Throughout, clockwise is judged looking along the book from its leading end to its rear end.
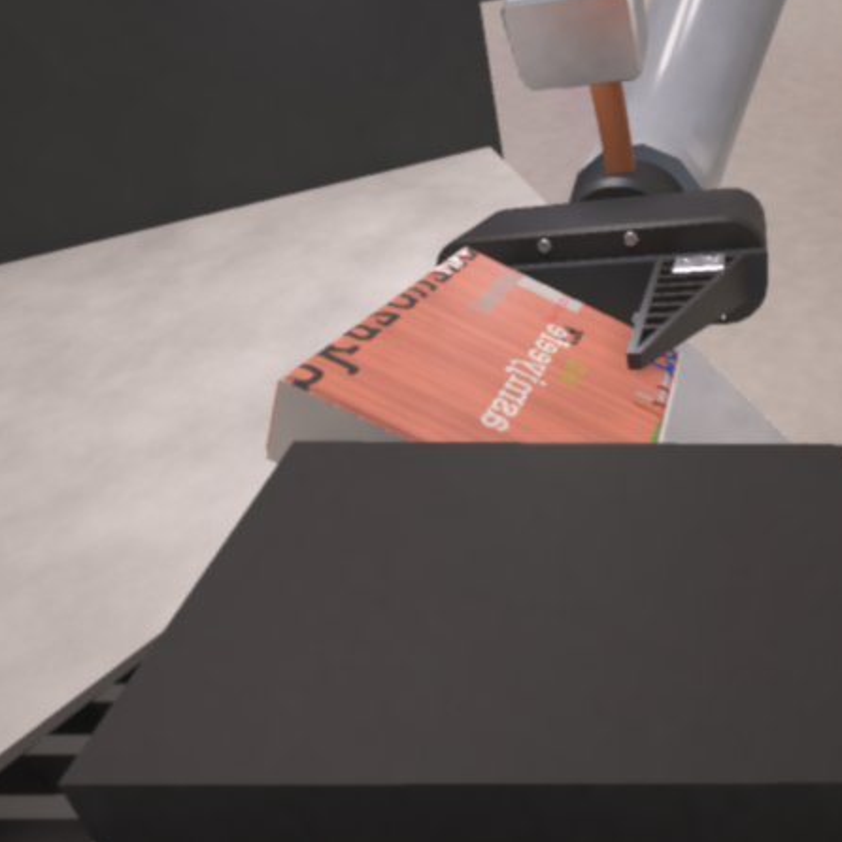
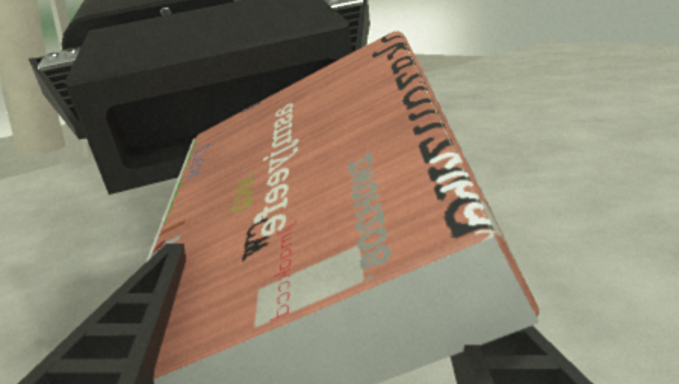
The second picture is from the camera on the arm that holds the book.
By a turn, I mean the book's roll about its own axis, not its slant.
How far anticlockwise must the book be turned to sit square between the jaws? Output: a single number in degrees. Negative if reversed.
30
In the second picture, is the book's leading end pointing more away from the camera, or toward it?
away
